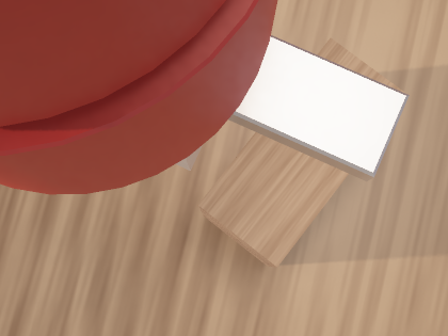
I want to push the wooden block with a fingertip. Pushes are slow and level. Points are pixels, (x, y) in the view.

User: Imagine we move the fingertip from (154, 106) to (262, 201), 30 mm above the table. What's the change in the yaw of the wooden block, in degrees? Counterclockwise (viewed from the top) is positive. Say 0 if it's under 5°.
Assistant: 37
